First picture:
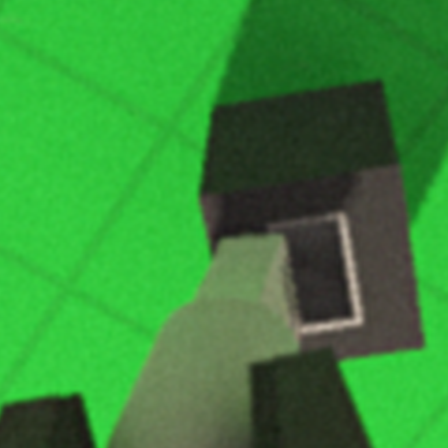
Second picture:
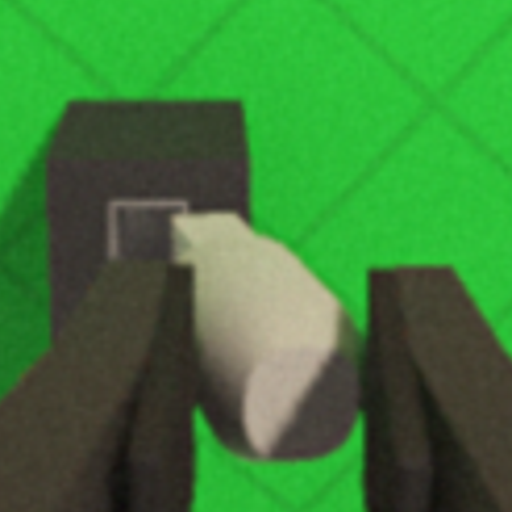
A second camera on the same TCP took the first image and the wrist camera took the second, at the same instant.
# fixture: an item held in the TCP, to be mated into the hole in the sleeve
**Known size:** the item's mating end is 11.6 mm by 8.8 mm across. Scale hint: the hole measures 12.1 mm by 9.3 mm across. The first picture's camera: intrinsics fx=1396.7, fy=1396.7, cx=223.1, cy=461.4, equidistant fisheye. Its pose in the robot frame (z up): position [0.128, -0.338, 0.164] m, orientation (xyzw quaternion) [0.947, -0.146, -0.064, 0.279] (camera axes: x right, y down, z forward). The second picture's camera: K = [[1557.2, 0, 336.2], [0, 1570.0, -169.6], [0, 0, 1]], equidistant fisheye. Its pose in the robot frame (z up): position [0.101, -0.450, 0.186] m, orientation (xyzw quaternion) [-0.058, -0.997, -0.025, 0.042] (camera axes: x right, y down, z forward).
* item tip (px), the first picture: [262, 284]
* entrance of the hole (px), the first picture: [315, 274]
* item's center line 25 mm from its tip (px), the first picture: [209, 420]
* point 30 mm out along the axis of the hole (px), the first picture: [321, 422]
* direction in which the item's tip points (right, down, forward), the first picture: [0.22, -0.60, 0.77]
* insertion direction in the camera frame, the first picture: [0.04, -0.55, 0.84]
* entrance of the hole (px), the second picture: [149, 261]
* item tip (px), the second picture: [203, 269]
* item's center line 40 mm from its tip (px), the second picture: [301, 402]
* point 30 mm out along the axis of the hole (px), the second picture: [139, 370]
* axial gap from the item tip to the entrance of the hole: 1.2 mm
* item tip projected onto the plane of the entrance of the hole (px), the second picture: [203, 265]
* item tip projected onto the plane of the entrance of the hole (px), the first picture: [263, 279]
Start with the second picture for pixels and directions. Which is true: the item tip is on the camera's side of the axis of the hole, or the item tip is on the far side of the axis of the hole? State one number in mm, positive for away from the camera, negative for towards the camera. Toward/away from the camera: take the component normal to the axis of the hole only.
0.1
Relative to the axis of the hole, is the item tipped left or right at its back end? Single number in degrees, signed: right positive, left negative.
11
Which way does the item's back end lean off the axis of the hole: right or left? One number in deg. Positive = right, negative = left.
11
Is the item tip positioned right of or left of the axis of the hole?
right
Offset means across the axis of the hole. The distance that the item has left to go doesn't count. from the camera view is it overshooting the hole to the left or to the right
to the right
